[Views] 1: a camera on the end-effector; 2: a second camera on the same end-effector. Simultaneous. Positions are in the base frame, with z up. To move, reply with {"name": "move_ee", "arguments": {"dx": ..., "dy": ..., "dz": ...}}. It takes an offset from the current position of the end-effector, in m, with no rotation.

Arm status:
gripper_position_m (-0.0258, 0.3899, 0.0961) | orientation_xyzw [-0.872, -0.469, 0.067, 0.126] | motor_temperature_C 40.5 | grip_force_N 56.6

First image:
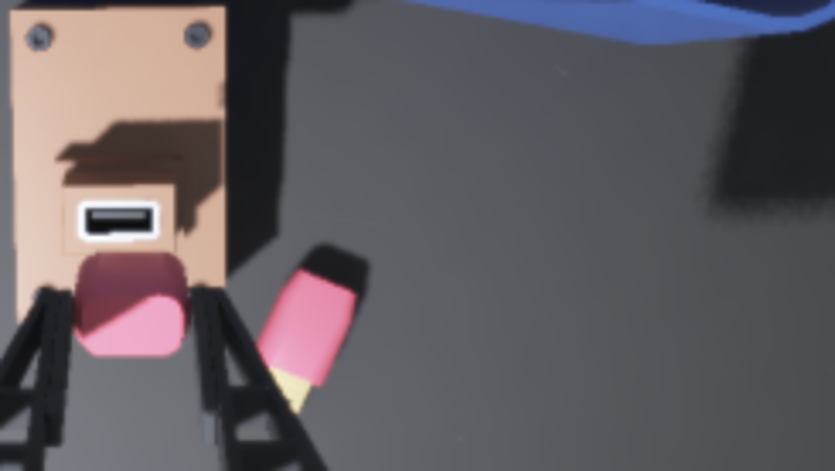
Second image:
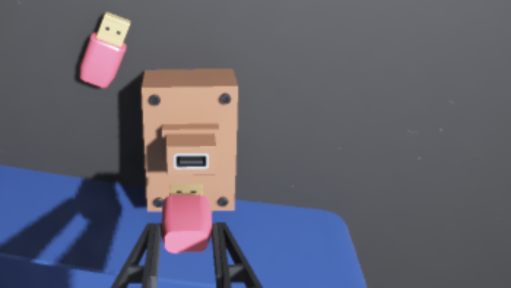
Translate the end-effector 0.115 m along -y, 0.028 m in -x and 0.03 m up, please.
{"name": "move_ee", "arguments": {"dx": -0.0280, "dy": -0.1150, "dz": 0.0300}}

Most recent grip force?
56.6 N
